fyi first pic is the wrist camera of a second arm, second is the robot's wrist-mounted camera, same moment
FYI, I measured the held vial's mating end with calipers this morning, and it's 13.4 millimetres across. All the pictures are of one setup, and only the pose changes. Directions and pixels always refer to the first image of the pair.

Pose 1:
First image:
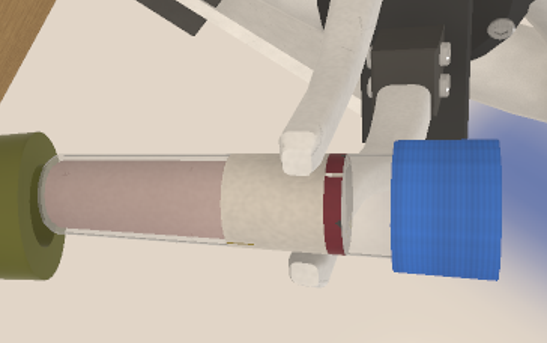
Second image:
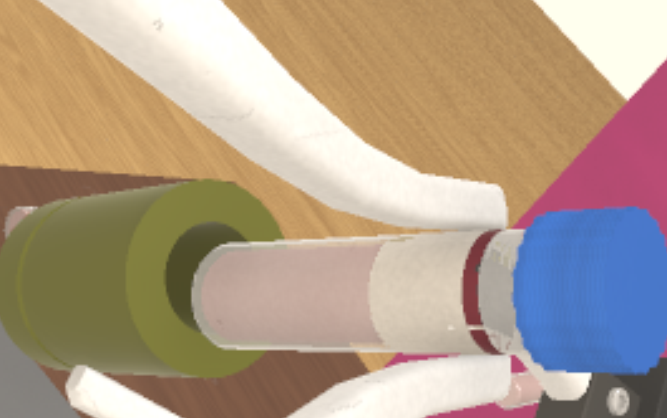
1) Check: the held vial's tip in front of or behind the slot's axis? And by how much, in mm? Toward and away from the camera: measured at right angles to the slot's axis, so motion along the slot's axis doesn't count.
1.4 mm in front
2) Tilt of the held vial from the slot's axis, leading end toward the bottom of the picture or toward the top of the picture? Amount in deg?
4 degrees up

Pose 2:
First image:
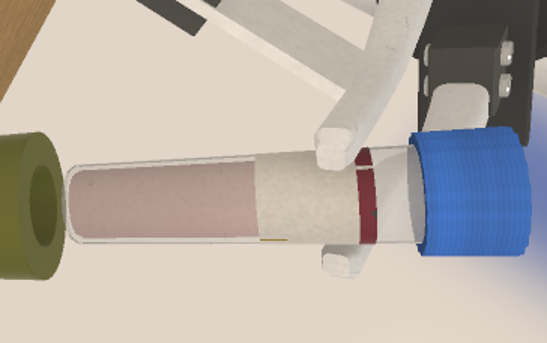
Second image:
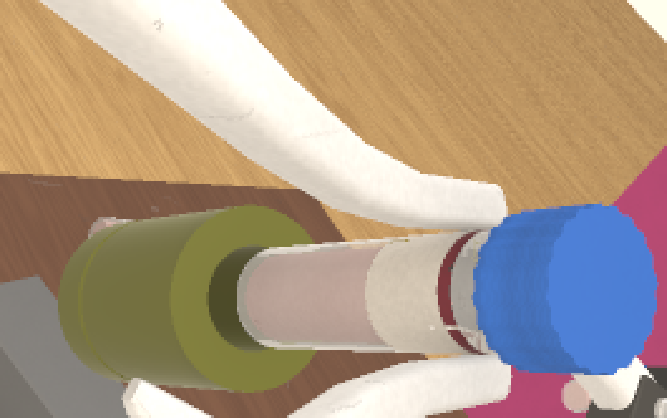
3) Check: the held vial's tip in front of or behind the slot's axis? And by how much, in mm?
0.0 mm
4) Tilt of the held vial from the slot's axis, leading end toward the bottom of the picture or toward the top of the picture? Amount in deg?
0 degrees

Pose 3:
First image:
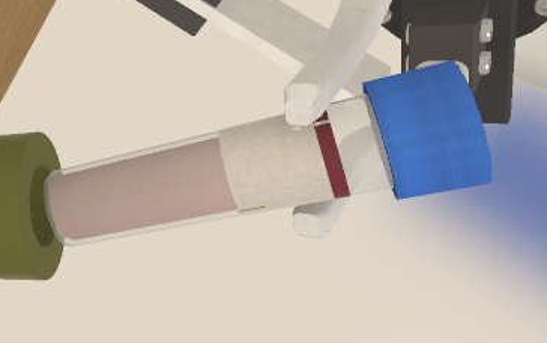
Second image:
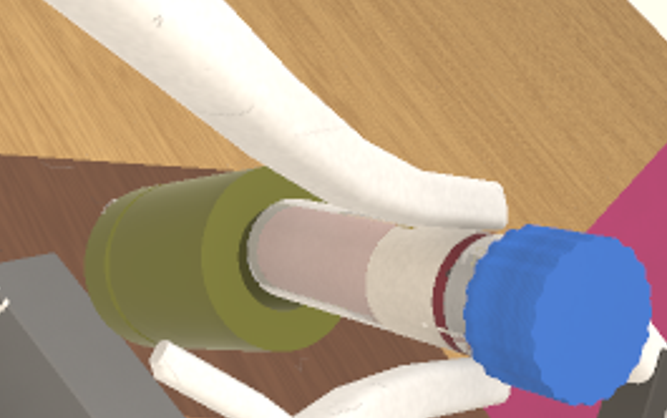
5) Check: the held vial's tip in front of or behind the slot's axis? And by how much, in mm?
1.4 mm behind
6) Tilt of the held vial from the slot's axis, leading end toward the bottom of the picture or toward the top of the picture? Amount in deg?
10 degrees down

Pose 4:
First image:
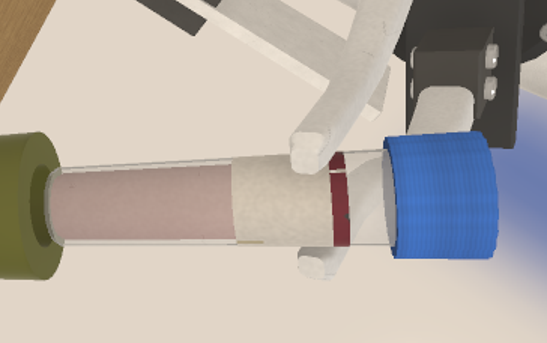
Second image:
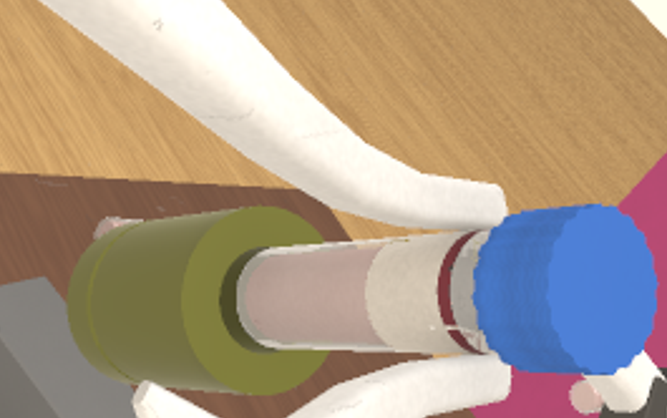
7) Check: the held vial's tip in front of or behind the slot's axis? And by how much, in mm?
0.1 mm behind
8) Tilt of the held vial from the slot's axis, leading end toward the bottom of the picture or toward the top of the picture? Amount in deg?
0 degrees
